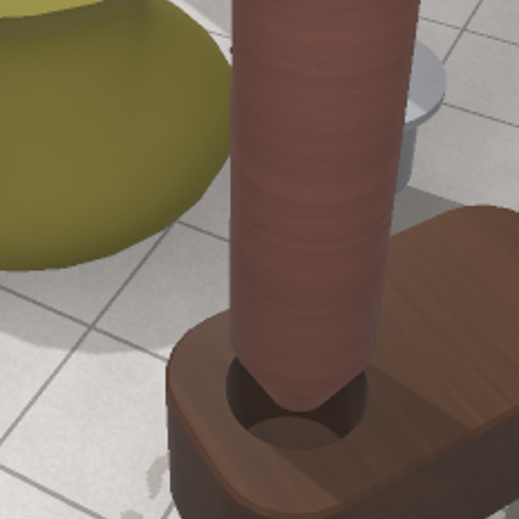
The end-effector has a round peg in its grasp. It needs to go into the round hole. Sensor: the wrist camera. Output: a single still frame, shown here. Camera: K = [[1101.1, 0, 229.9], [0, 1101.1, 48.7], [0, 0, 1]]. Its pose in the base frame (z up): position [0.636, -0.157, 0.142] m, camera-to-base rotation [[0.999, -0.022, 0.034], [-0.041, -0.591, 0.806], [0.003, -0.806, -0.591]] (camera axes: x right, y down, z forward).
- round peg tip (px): (298, 385)
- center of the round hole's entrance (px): (296, 386)
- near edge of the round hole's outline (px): (292, 449)
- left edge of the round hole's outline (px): (225, 380)
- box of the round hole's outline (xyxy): [225, 330, 368, 449]
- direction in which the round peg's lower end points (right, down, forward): [-0.01, 0.81, 0.59]
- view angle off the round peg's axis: 36.9 deg
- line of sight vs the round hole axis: 36.8 deg
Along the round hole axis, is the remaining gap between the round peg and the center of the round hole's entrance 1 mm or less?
yes
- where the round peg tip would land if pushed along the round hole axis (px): (298, 386)
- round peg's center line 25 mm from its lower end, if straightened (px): (307, 249)
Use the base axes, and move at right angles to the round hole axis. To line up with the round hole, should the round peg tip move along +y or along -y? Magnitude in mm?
0.0 mm
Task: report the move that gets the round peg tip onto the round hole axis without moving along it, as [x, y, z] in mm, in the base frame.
[-0.2, 0.0, 0.0]
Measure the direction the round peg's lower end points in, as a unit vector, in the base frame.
[0.00, 0.00, -1.00]
